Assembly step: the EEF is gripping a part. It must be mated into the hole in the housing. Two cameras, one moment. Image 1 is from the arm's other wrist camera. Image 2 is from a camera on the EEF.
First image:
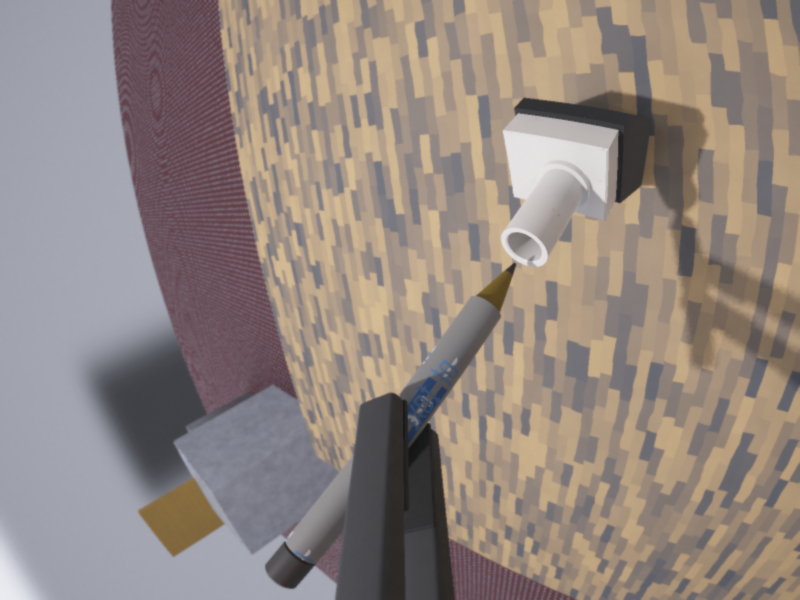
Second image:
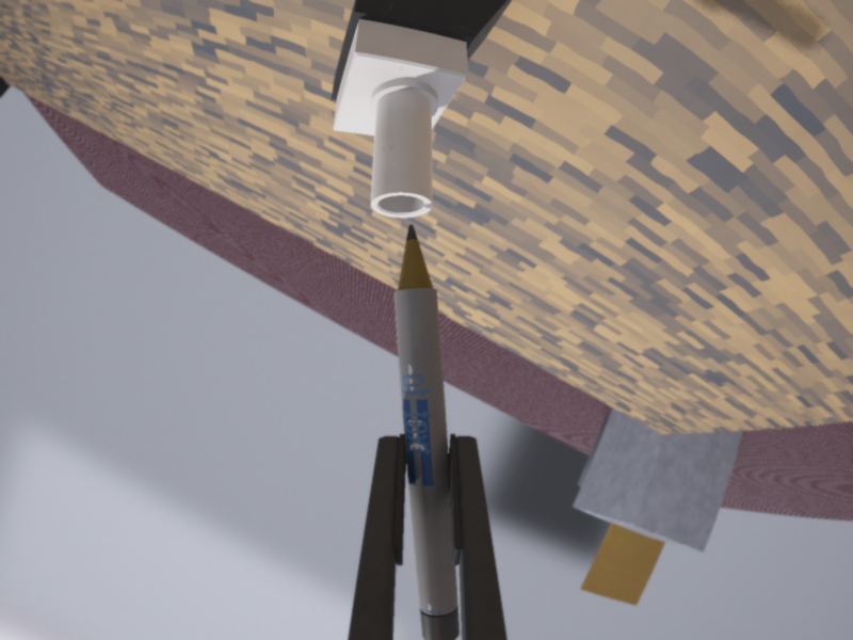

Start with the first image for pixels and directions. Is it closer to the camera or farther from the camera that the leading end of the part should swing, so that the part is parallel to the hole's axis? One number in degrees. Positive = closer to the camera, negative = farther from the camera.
-6
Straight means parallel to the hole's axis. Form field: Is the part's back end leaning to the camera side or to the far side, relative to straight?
The back end leans 6° to the far side.
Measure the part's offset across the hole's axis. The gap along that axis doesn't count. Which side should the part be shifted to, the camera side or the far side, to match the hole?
The camera side, 3.3 mm.
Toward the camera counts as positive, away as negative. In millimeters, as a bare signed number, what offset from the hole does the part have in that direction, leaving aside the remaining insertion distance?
-3.3
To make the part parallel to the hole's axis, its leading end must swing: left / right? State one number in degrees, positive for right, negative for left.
0
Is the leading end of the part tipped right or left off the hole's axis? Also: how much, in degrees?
0 degrees
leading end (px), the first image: [515, 263]
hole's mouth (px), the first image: [523, 247]
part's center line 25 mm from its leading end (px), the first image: [474, 323]
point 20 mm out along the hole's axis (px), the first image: [495, 291]
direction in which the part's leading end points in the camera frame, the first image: [0.59, -0.77, 0.25]
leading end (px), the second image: [411, 225]
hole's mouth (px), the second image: [401, 205]
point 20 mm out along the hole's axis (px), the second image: [400, 275]
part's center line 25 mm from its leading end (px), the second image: [417, 314]
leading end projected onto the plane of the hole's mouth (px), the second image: [411, 208]
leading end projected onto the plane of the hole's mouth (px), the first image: [521, 253]
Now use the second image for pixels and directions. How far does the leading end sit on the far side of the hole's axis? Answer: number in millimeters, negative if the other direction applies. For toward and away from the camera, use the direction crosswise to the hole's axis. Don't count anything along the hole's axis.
2.0
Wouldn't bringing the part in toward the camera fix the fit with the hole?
Yes
